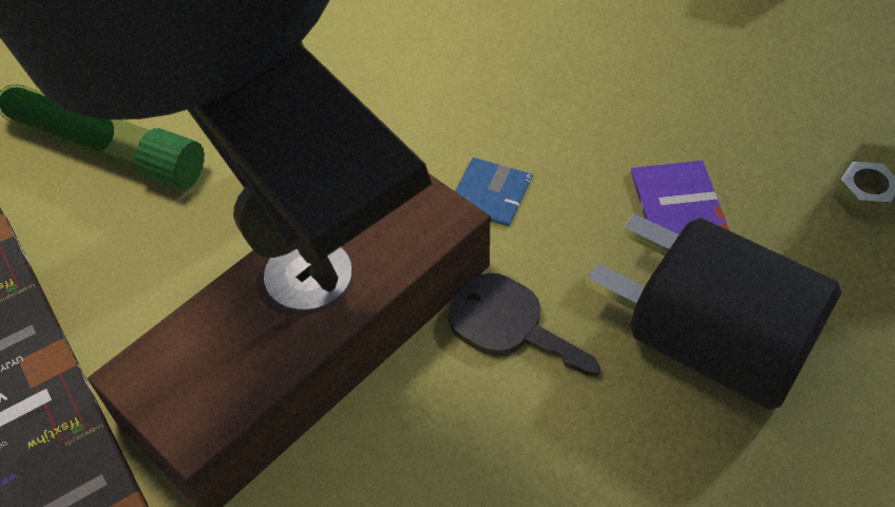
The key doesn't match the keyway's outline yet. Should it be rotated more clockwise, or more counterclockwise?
It should be rotated more counterclockwise.

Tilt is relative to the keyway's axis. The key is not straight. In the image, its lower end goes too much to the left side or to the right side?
right

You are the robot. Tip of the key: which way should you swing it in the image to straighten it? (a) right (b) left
b

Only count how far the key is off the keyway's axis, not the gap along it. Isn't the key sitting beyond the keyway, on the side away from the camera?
No

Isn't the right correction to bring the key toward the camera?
No

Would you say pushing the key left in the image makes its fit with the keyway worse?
No
